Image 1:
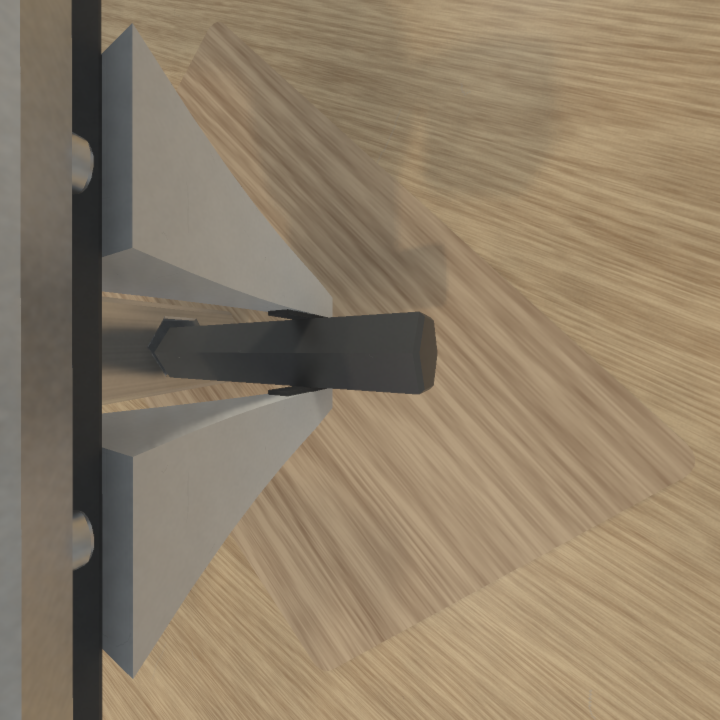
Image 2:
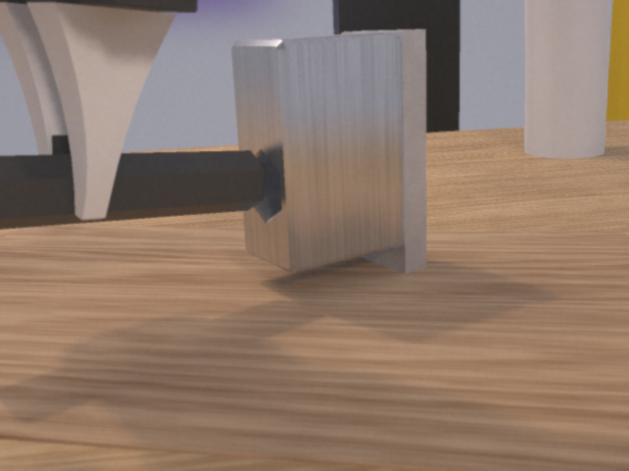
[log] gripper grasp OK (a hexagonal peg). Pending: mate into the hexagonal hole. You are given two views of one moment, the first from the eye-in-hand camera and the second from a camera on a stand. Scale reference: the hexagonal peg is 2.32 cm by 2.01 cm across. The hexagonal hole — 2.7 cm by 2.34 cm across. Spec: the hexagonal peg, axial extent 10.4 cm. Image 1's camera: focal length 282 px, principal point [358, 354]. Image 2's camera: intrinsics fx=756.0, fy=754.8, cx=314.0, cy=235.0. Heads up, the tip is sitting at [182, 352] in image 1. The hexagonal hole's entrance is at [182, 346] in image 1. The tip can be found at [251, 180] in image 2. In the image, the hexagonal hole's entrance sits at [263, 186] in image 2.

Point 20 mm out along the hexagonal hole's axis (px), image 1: [217, 347]
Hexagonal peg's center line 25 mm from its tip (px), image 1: [222, 352]
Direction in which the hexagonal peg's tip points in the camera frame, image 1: [-0.89, 0.00, 0.45]
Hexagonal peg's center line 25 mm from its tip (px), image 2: [192, 183]
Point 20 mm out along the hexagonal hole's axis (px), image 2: [216, 195]
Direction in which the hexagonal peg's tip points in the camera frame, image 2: [0.81, -0.08, 0.58]
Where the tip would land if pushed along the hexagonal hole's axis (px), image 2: [259, 179]
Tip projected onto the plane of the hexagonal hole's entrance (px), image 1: [176, 352]

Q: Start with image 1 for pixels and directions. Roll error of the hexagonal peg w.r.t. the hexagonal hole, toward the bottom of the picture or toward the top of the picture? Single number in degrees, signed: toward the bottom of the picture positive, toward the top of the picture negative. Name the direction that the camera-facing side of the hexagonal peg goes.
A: -3

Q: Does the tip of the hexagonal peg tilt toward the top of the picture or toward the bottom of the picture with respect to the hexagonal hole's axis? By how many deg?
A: Down, 2°

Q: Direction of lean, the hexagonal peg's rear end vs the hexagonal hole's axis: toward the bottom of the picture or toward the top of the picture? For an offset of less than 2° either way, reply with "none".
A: none

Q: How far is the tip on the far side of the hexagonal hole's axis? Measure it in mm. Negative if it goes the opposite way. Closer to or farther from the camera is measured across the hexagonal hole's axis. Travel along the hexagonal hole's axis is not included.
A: -2

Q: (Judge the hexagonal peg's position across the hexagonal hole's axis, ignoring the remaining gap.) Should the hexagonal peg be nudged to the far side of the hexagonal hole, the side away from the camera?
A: Yes

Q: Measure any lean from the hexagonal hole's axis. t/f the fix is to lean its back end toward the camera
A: false

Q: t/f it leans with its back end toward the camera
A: true

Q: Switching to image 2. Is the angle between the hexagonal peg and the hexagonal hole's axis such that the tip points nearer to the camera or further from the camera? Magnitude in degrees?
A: Further, 3°

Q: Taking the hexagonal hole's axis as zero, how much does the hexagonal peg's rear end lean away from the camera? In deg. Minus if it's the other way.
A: -3

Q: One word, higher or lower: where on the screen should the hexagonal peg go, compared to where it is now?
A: lower

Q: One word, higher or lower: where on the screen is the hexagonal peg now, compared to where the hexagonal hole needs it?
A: higher
